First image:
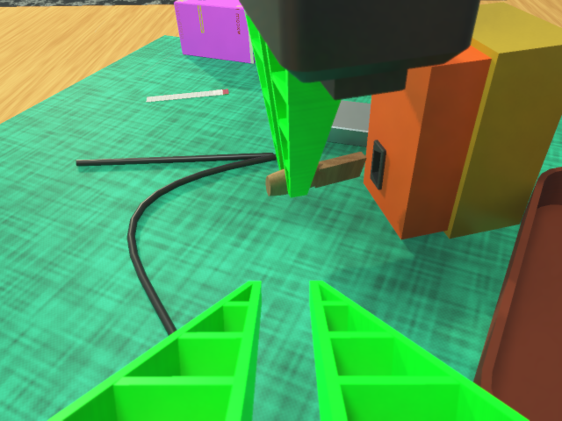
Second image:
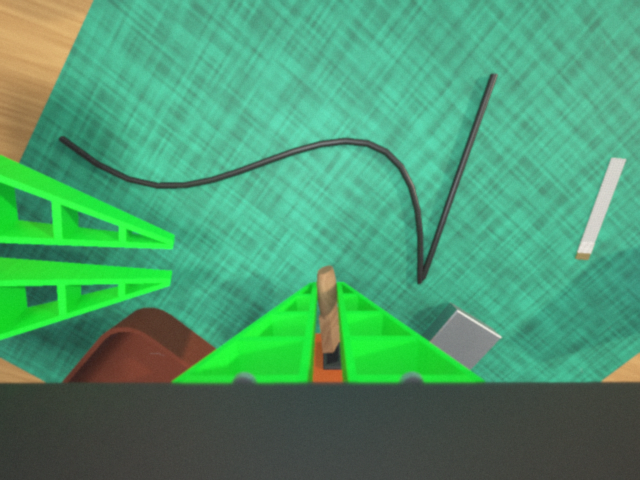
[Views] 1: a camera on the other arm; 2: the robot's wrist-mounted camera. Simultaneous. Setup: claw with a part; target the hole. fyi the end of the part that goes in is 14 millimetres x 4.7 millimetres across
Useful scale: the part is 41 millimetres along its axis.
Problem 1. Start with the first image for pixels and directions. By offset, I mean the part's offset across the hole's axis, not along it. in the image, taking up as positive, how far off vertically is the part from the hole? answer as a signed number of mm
+2 mm

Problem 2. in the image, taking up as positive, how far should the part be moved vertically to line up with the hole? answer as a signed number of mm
-2 mm

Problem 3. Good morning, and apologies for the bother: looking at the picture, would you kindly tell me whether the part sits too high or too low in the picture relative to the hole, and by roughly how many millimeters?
Too high, by 2 mm

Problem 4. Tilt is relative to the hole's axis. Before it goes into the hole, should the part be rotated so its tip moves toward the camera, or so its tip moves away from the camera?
It should be rotated so its tip moves toward the camera.

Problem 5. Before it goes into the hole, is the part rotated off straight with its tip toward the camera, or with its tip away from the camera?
It's rotated with its tip away from the camera.

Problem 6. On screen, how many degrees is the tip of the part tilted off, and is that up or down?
4°, up

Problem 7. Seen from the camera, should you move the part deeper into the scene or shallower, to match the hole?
Deeper

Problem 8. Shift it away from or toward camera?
Away

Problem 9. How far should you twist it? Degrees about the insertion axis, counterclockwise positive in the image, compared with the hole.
+22

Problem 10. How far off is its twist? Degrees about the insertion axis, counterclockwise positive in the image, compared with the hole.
-22

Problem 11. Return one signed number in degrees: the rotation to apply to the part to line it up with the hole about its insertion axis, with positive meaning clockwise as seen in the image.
-22
